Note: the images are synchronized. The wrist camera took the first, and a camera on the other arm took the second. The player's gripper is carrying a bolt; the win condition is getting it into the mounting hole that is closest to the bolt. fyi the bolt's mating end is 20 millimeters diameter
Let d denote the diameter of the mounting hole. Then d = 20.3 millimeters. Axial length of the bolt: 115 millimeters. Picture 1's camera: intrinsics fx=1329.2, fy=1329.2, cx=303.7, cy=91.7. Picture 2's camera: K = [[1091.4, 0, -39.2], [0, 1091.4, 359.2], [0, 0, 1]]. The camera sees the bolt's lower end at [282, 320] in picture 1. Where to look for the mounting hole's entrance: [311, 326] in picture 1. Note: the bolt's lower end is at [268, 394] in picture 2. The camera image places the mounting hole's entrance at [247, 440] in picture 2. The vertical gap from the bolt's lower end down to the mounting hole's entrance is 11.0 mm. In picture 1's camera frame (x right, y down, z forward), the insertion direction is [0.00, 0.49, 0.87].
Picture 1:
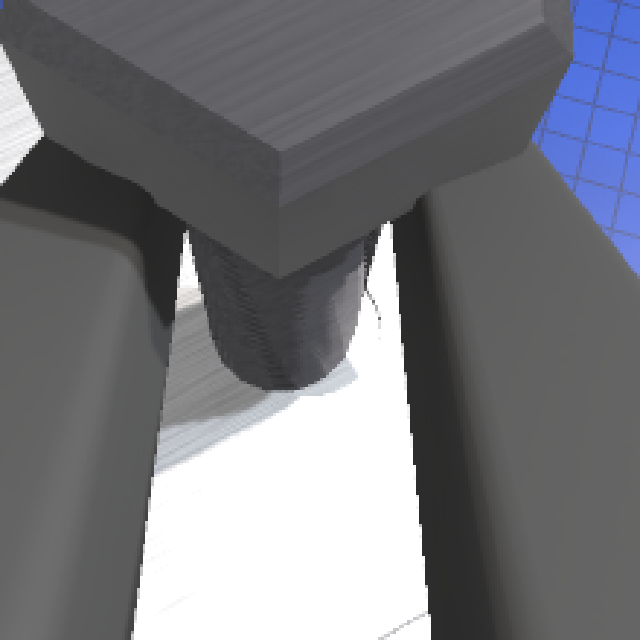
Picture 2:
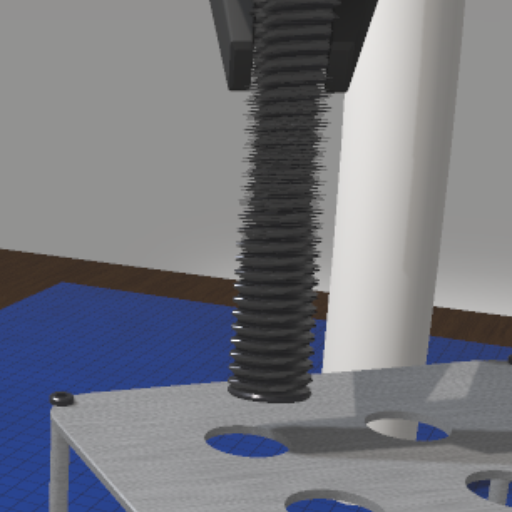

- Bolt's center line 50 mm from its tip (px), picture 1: [284, 216]
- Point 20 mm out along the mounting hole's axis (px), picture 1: [311, 276]
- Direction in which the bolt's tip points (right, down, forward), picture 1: [-0.02, 0.37, 0.93]
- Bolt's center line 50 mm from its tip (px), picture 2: [282, 182]
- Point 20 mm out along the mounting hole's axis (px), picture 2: [254, 361]
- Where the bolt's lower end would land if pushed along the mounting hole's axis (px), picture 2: [264, 437]
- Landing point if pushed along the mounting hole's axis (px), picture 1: [283, 346]
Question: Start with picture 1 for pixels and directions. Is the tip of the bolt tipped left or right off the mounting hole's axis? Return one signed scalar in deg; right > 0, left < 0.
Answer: -1
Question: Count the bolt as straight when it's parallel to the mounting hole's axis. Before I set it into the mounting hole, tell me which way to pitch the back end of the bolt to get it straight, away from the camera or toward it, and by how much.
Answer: Away from the camera by 7°
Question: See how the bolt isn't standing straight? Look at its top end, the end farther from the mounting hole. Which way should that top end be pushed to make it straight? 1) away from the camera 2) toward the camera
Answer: 1
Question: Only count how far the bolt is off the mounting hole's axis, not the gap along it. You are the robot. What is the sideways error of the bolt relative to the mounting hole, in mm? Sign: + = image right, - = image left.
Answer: -4.0 mm
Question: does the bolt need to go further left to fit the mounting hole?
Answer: no
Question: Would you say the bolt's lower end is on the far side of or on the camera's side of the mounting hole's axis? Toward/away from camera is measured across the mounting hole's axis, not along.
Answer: Camera's side
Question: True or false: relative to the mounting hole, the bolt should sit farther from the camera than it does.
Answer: True
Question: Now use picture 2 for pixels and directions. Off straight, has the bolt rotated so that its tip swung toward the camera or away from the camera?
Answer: Toward the camera
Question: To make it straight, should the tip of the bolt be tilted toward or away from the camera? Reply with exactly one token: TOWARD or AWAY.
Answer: AWAY
